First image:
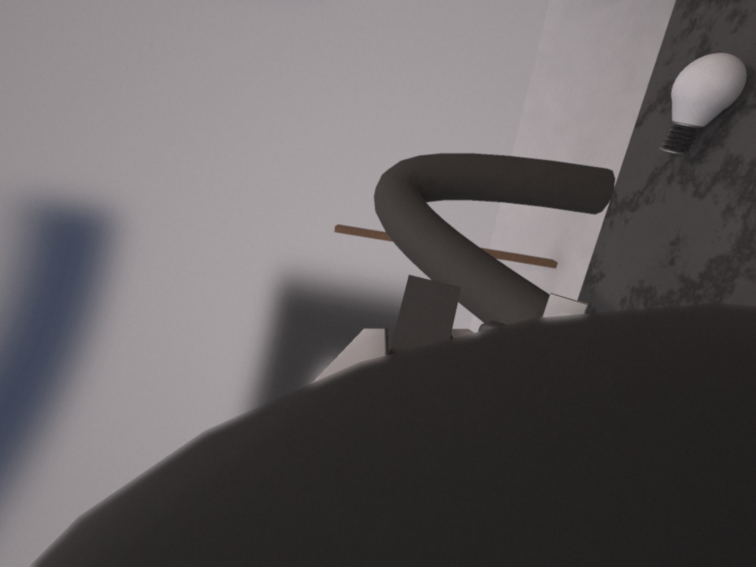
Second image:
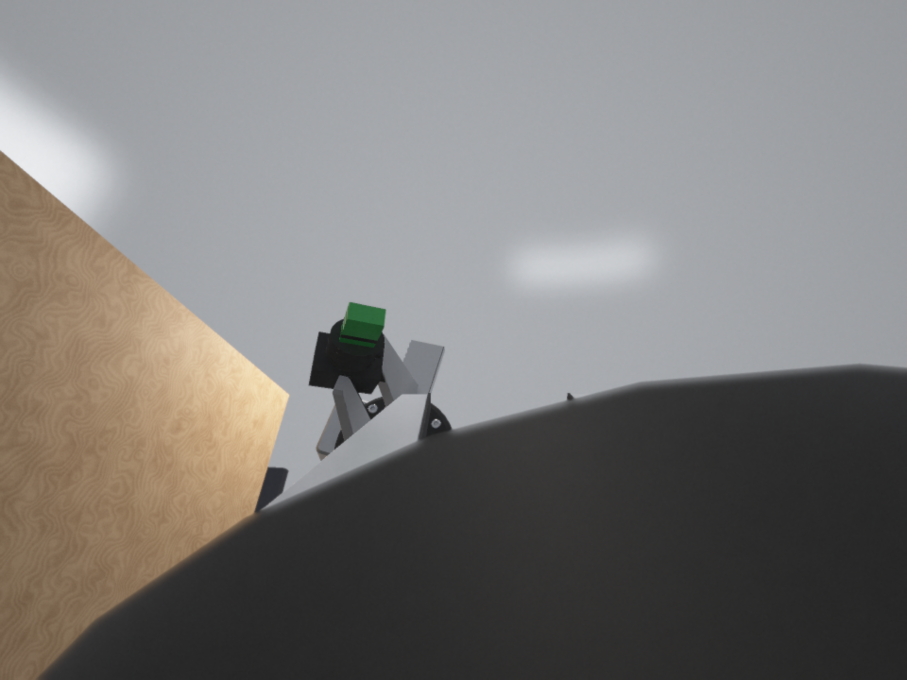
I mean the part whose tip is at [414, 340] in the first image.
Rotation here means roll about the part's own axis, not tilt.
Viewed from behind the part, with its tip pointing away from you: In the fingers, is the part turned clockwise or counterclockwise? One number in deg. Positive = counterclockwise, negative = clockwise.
-14
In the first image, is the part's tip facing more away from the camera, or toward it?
Away
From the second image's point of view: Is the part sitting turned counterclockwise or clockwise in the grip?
Counterclockwise
